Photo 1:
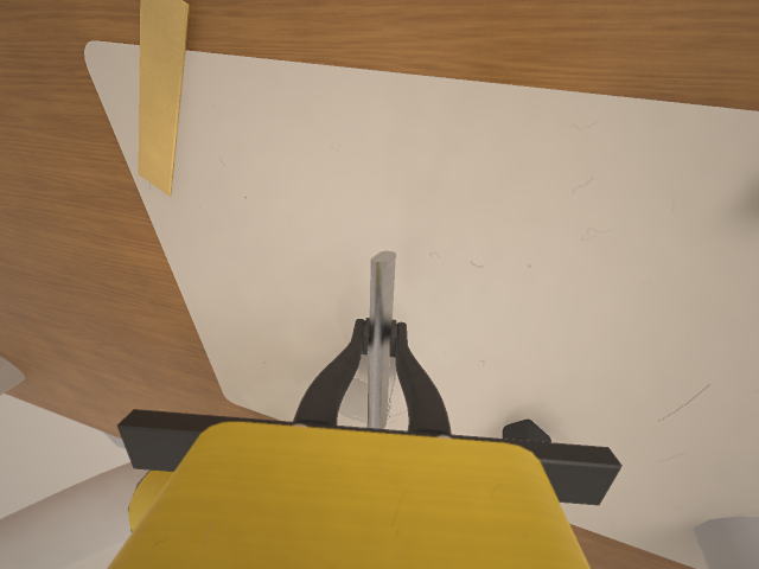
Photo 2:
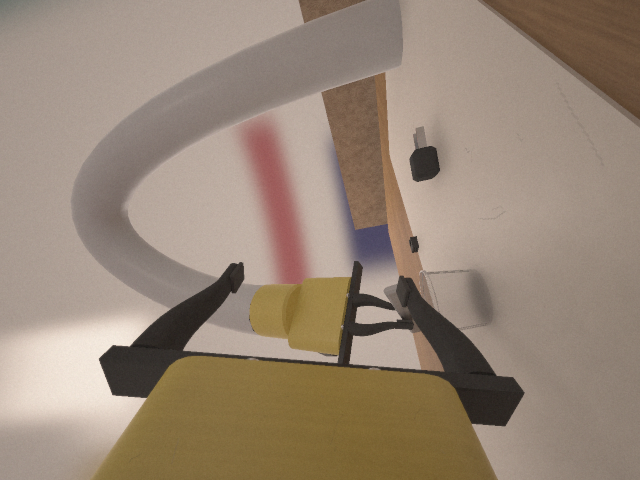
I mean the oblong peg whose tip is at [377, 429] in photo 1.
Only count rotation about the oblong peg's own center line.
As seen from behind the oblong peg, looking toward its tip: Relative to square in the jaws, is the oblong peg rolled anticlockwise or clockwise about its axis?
Clockwise
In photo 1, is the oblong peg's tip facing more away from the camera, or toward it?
Away
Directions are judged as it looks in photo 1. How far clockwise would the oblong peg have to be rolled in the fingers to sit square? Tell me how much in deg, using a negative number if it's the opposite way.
-18
